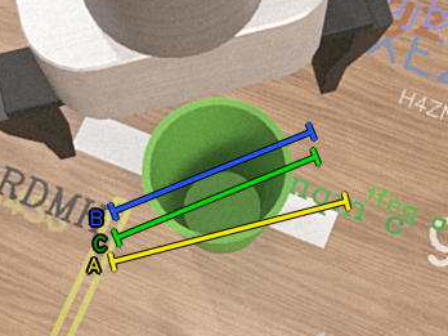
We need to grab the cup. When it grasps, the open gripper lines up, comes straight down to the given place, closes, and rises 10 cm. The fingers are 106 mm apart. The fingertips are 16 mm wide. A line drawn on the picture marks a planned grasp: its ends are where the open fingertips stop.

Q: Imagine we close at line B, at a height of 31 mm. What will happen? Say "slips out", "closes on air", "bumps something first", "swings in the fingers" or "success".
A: success
